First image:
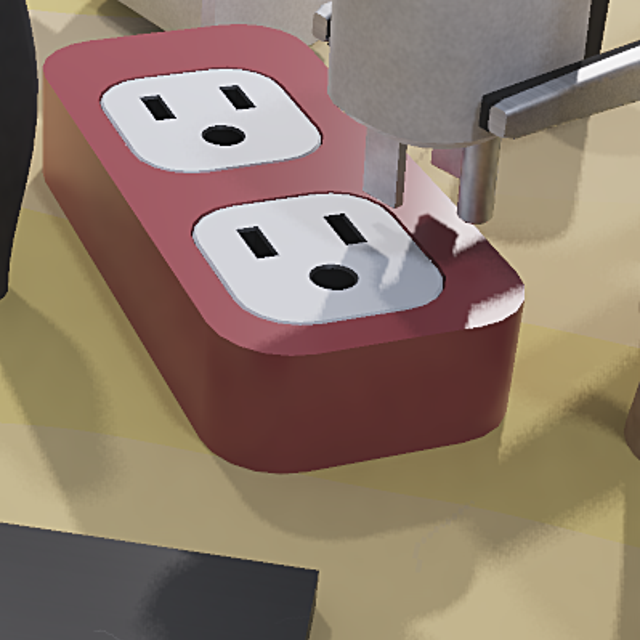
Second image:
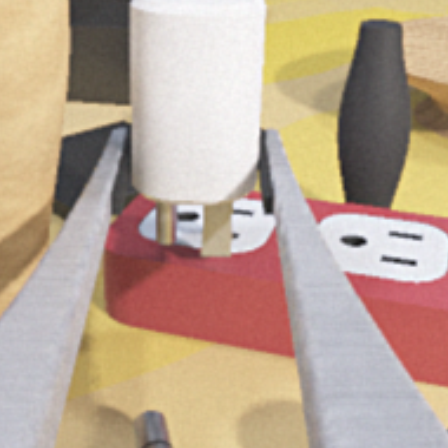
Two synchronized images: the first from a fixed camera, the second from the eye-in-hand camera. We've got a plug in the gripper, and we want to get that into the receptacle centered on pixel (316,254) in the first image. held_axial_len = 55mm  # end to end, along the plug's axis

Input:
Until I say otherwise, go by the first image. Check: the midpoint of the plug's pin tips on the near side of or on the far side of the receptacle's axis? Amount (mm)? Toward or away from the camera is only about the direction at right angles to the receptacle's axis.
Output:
11.0 mm to the far side
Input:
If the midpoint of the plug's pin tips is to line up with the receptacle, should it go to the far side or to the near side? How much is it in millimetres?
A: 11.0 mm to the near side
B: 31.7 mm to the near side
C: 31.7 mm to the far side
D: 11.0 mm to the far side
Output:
A
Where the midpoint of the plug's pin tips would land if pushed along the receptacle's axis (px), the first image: (440, 225)
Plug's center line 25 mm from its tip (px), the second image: (195, 134)
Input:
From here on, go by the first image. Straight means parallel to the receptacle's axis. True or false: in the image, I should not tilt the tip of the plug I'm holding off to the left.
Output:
False
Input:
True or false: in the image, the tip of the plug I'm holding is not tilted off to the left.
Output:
True
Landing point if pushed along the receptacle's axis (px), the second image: (193, 257)
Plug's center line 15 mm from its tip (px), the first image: (452, 99)
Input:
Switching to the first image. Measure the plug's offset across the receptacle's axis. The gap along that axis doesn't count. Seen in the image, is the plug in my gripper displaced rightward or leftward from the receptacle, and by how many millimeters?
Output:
Rightward, 16.0 mm
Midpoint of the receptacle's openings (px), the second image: (210, 219)
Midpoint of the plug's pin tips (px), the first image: (443, 200)
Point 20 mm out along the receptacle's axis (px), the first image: (328, 118)
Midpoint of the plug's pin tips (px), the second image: (192, 241)
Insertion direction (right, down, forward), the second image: [0.00, 0.93, 0.36]
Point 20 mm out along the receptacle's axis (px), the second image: (210, 142)
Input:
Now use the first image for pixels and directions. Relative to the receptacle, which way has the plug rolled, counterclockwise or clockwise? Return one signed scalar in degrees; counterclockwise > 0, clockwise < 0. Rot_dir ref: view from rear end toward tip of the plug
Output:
18
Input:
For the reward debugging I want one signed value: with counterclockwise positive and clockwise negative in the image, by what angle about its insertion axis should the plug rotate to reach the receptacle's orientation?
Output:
-18°
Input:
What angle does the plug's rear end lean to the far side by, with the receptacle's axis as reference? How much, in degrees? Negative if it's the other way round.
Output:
0
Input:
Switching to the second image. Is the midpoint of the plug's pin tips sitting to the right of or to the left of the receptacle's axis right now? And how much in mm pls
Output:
4.0 mm left
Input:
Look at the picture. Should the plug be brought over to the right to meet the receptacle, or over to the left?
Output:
right
